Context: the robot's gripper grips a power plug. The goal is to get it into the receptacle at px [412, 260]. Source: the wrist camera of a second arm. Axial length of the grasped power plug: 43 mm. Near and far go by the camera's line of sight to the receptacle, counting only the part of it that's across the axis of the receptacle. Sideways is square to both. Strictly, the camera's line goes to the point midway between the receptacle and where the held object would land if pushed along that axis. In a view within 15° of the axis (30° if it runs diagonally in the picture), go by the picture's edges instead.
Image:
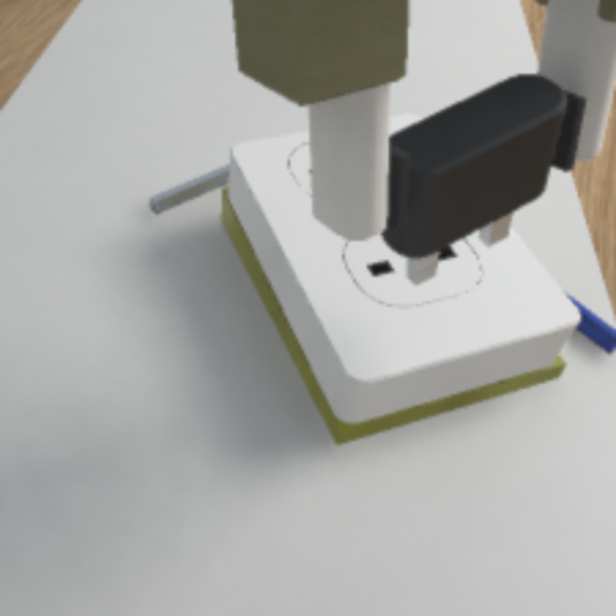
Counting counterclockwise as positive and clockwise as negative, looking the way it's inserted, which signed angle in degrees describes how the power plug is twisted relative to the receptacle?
8.4°
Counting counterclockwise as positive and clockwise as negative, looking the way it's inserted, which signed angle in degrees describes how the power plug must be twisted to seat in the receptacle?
-8.4°
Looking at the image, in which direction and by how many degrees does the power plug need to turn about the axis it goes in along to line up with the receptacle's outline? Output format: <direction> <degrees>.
clockwise 8.4
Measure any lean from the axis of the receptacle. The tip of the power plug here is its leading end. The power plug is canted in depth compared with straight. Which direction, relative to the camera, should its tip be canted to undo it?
Toward the camera
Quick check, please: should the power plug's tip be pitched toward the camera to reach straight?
Yes
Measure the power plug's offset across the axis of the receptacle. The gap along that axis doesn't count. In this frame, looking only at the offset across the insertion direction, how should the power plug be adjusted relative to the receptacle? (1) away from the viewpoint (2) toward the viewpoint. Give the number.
1
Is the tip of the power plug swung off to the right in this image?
Yes.
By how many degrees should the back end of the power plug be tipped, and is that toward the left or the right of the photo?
8.8°, toward the right.
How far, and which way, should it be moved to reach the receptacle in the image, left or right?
11.3 mm left
